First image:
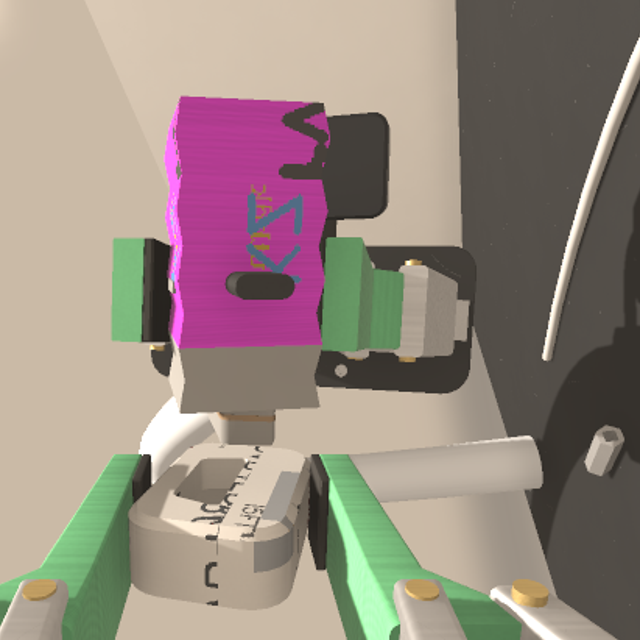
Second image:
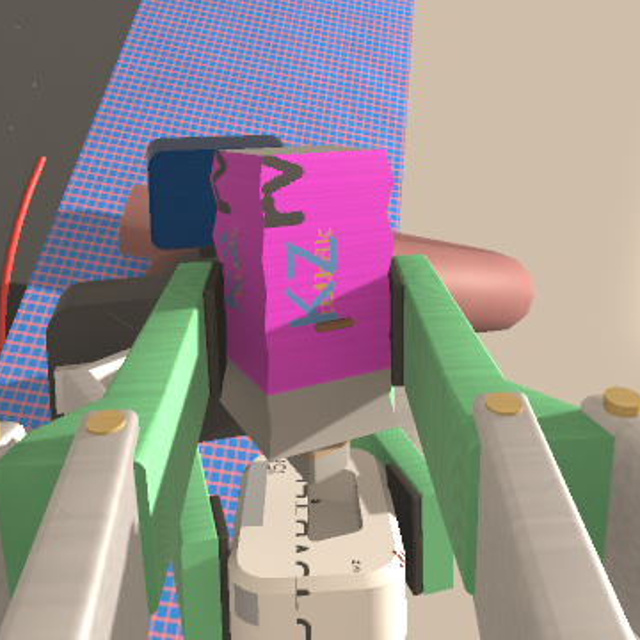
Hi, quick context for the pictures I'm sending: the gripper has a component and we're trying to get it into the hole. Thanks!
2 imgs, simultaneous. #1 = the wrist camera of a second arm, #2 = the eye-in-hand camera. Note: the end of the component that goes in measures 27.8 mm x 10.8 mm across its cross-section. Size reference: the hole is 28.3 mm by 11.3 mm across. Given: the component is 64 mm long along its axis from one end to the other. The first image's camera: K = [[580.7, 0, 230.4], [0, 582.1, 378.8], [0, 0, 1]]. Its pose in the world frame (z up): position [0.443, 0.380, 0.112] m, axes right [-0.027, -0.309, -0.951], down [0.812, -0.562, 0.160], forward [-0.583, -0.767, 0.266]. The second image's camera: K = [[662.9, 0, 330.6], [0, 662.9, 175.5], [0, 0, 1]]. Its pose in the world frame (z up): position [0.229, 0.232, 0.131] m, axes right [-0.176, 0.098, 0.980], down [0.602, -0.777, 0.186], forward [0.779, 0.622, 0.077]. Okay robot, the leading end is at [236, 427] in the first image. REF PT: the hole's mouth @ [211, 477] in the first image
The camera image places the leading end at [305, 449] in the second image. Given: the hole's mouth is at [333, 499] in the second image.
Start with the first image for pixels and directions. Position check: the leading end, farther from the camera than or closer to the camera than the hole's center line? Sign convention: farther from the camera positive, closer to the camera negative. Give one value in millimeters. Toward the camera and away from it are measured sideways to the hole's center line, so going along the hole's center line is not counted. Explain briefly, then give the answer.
The first image: leading end at [236, 427], hole at [211, 477]
The second image: leading end at [305, 449], hole at [333, 499]
Let g be the gap along the axis, d the offset away from the first image's camera, and s the offset to the right in the first image
s ≈ 5.8 mm
In the first image it looks 10.9 mm out along the axis: 0.93 g + 0.38 d - 0.01 s = 10.9
In the second image it looks 9.8 mm out along the axis: 0.86 g - 0.5 d - 0.15 s = 9.8
Solving: g = 12.0 mm, d = -0.6 mm
So: -0.6
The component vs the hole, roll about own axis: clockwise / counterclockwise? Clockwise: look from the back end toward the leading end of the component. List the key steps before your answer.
Across its leading end, its midline runs from [214, 428] to [259, 426]
Matched to the hole, that would run from [214, 425] to [259, 429]
So it's rolled about 24° counterclockwise
So: Counterclockwise
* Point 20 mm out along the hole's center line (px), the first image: [211, 392]
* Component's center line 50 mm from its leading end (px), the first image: [238, 192]
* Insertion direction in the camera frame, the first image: [0.00, 0.98, 0.22]
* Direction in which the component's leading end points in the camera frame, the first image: [0.00, 0.98, 0.22]
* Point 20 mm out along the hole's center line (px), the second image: [330, 411]
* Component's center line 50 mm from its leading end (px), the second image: [298, 219]
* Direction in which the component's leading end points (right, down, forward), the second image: [0.03, 1.00, 0.09]
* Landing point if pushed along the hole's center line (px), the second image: [306, 503]
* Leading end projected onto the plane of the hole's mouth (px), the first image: [236, 478]
